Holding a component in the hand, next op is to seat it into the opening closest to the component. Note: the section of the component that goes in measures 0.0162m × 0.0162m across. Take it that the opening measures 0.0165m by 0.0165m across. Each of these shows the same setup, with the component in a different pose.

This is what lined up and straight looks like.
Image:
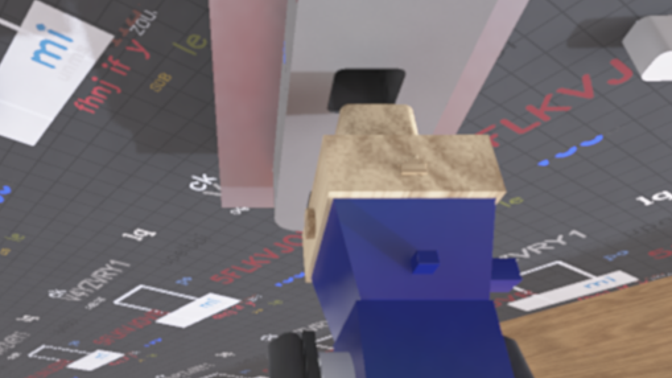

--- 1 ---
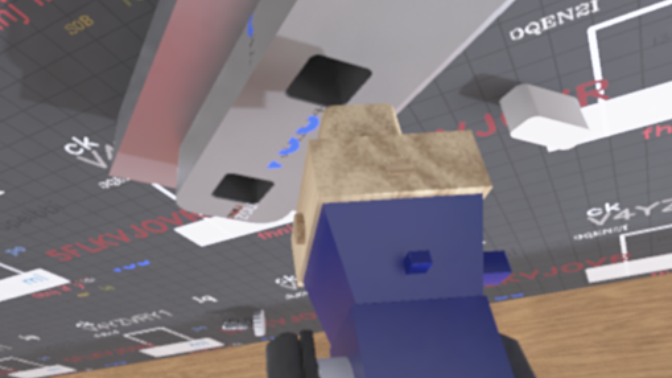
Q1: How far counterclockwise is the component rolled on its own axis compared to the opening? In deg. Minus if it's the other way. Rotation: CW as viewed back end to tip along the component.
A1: 22
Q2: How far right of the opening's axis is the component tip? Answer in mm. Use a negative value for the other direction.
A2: 4.7
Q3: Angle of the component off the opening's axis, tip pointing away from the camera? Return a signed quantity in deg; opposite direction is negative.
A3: -1
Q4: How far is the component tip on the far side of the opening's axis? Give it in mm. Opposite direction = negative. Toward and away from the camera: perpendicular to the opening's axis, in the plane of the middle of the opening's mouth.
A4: 1.5

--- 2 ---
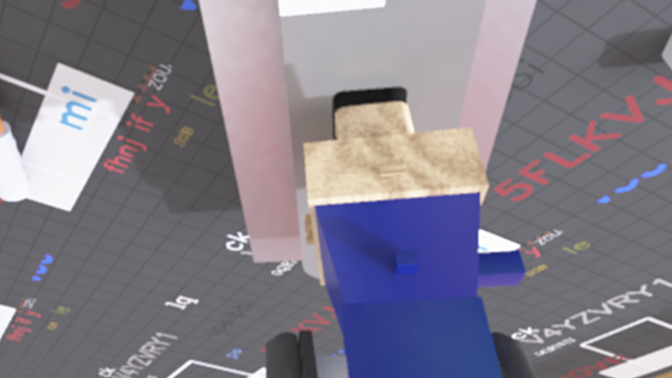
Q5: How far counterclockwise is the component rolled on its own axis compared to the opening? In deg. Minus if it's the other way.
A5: 2
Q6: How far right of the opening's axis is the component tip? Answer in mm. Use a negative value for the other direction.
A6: 0.0
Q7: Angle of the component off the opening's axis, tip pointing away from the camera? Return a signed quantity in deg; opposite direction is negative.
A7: -8
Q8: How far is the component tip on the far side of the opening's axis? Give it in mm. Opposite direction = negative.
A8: 0.0

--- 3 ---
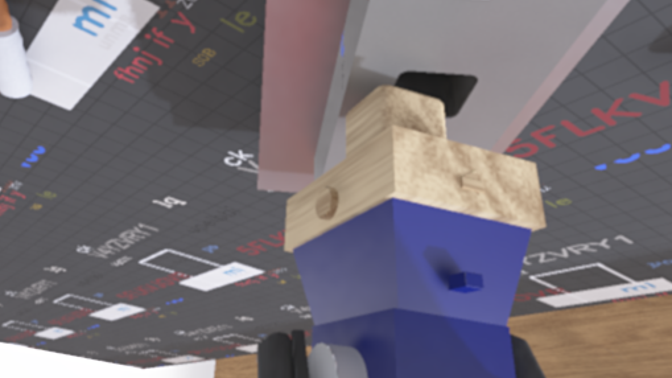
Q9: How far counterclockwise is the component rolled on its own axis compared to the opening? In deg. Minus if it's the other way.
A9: -21
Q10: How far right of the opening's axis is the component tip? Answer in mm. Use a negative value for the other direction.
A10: -8.0
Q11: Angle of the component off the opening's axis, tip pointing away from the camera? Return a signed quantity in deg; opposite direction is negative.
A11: -4

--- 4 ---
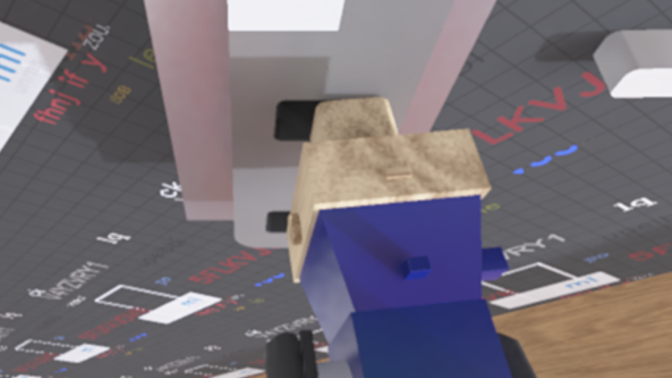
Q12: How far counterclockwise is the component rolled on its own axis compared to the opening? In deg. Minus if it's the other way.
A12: 0
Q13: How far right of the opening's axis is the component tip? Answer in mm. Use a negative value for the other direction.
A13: 8.4
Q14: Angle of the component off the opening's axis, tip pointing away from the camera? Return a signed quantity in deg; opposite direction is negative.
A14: -3
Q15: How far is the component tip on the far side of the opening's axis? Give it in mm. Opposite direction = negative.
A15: -1.2

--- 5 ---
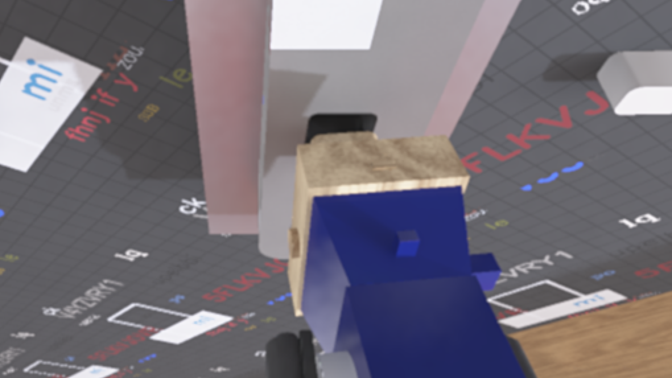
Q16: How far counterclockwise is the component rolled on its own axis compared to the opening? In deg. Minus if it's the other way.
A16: 0
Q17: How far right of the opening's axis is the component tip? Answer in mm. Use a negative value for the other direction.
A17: -0.4
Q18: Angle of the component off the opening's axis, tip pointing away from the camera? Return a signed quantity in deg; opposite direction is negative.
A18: 12
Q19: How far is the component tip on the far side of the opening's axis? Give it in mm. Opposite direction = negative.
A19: 1.7
